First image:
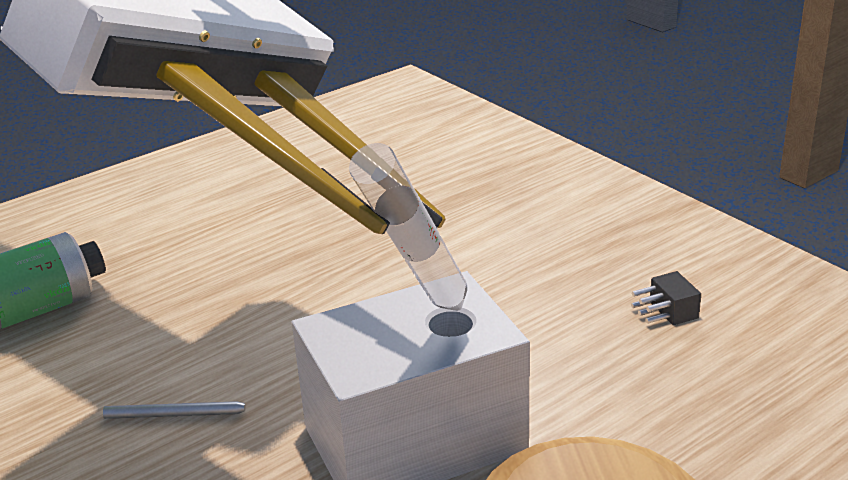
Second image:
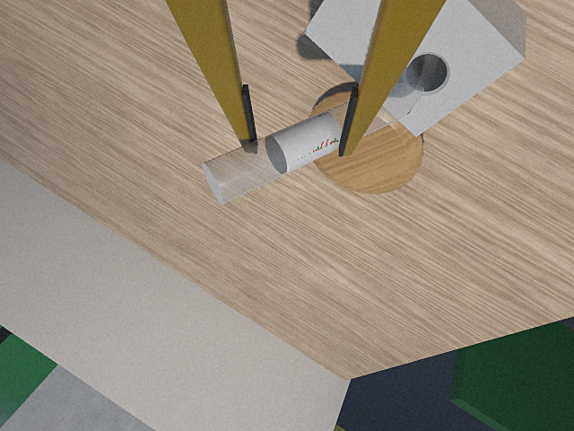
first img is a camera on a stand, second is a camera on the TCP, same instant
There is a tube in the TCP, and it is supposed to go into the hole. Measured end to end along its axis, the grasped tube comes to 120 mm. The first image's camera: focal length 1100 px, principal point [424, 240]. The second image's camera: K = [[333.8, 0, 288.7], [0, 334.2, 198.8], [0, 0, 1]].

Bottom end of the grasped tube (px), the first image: [457, 306]
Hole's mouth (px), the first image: [450, 321]
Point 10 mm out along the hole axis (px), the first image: [449, 303]
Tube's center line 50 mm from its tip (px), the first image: [426, 253]
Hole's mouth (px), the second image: [425, 74]
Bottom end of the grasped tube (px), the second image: [420, 90]
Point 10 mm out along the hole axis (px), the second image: [421, 83]
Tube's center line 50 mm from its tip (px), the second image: [346, 123]
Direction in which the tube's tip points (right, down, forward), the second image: [0.84, -0.43, 0.34]
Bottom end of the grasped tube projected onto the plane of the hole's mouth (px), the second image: [424, 81]
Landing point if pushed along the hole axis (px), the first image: [458, 323]

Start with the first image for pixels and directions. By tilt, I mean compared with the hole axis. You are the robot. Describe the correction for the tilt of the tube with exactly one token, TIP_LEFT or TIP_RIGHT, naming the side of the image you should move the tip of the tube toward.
TIP_LEFT

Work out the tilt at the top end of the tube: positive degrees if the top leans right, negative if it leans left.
-15°

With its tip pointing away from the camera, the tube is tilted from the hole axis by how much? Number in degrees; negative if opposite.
27

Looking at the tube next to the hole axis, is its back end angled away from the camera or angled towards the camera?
Towards

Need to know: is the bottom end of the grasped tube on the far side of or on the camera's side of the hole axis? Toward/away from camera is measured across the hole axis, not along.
Camera's side
